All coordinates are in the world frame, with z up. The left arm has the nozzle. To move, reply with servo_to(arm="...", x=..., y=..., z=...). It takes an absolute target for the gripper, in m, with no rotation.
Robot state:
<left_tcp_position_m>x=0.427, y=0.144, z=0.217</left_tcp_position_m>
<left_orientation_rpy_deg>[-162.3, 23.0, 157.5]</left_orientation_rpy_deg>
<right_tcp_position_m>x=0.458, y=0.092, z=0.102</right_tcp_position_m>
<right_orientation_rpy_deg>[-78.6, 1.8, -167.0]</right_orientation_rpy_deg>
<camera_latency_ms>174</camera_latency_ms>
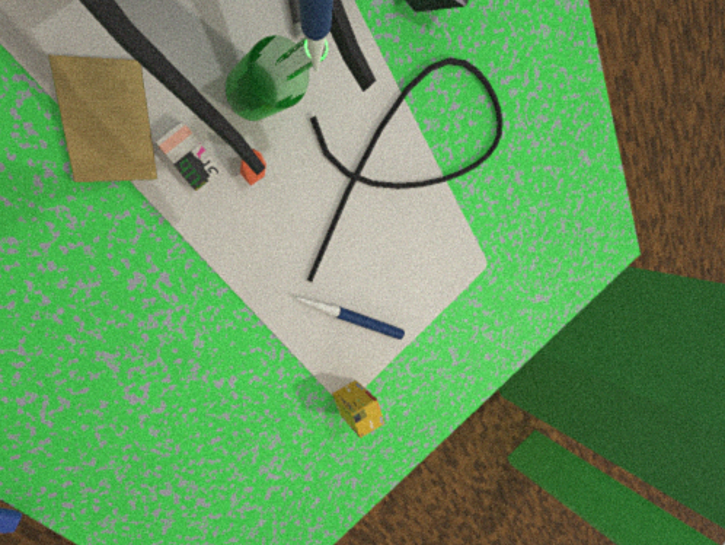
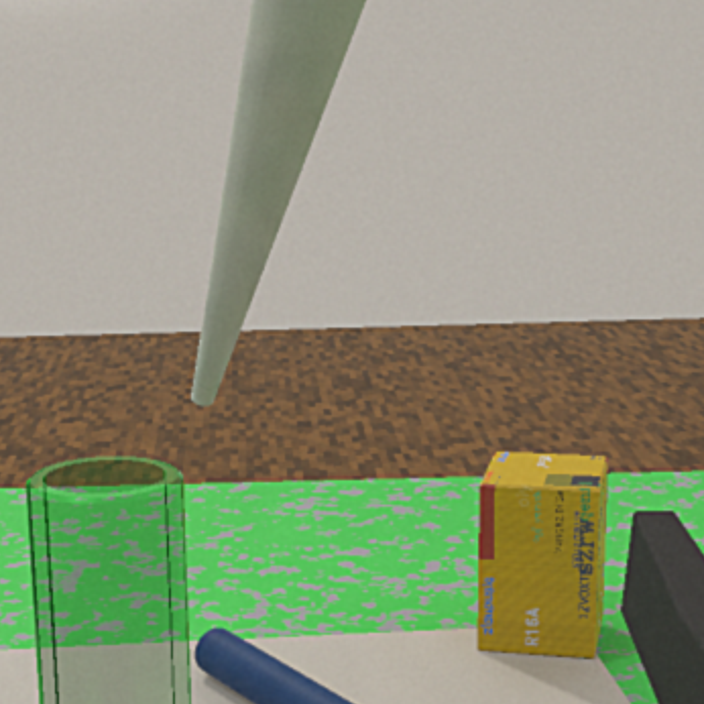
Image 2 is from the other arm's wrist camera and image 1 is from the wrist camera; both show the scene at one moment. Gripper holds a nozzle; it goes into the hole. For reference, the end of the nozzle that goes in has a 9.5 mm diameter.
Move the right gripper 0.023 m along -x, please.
servo_to(arm="right", x=0.435, y=0.092, z=0.102)
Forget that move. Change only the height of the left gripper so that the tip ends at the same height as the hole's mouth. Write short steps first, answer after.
Now at x=0.427, y=0.144, z=0.217
Move by x=0.000, y=0.000, z=-0.004
x: 0.427 + 0.000 = 0.427
y: 0.144 + 0.000 = 0.144
z: 0.217 - 0.004 = 0.213
Final answer: servo_to(arm="left", x=0.427, y=0.144, z=0.213)
